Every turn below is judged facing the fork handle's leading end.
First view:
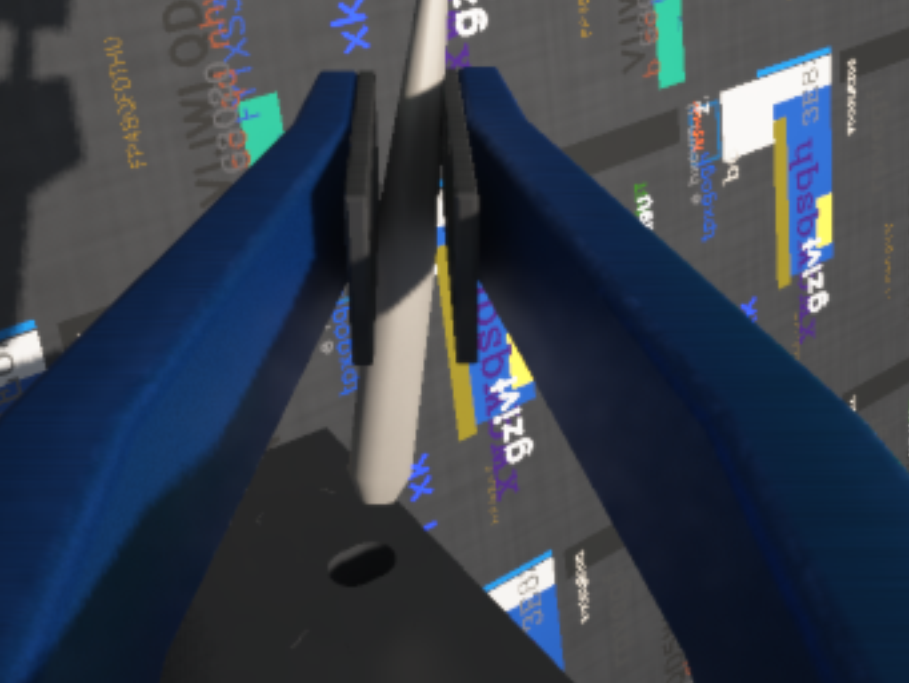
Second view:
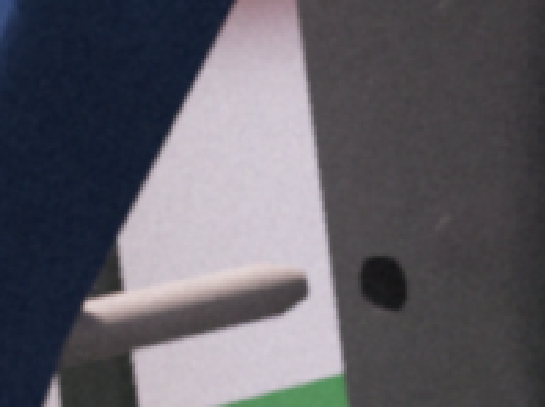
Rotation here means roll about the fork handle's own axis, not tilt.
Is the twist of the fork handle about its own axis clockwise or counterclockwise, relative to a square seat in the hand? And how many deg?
Clockwise, 25 deg

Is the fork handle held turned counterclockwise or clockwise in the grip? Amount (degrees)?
Clockwise, 25 deg
